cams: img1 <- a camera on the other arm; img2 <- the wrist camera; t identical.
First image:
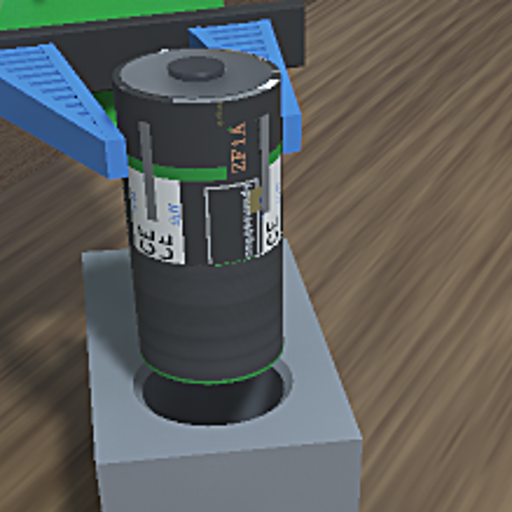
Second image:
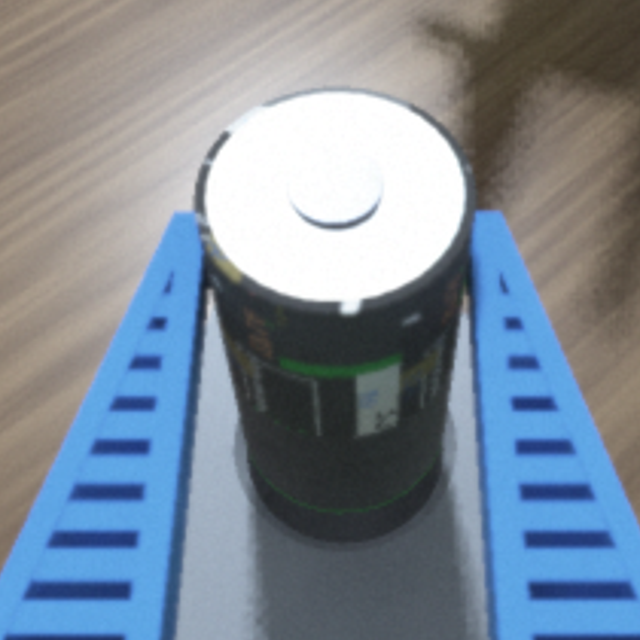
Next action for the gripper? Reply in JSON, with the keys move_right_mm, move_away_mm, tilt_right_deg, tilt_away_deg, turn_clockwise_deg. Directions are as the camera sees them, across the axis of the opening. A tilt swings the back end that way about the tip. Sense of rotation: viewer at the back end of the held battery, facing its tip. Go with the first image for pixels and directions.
{"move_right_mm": -0.2, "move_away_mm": 0.4, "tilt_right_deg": 0, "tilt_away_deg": 0, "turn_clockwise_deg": 0}
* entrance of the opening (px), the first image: x=213, y=380
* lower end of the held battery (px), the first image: x=212, y=347
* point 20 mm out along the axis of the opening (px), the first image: x=209, y=304
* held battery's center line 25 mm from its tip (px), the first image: x=206, y=245
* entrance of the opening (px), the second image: x=345, y=440
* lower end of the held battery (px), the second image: x=344, y=415
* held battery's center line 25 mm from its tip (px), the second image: x=341, y=340
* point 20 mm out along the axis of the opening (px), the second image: x=343, y=386
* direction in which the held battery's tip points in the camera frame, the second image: [0.00, 0.58, 0.81]
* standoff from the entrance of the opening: 9 mm
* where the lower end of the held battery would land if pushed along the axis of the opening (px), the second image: x=345, y=438
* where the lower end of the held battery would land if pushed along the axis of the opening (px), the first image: x=213, y=381
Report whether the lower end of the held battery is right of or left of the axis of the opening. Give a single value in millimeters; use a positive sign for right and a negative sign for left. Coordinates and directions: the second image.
0
